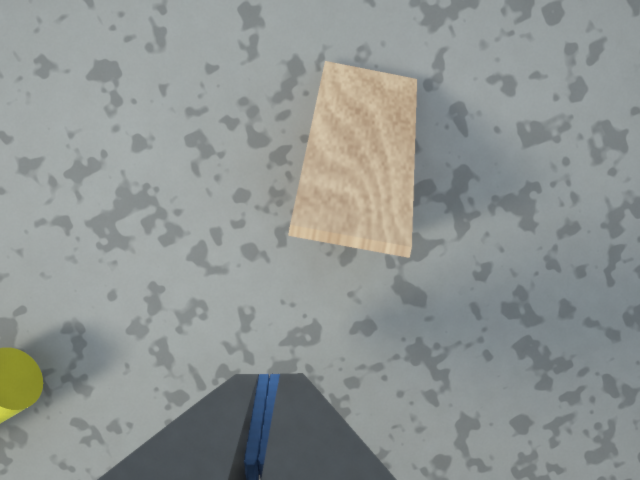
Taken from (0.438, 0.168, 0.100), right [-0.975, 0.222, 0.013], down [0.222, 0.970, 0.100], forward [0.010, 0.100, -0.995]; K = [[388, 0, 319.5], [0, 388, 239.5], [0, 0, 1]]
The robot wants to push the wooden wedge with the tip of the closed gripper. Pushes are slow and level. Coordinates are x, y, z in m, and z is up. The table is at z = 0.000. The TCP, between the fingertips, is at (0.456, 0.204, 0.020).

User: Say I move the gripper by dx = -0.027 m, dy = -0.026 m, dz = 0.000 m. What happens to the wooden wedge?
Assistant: It slides, and turns counterclockwise by about 15° (seen from above).

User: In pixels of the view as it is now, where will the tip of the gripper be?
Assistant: (369, 234)

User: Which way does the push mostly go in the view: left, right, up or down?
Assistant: up
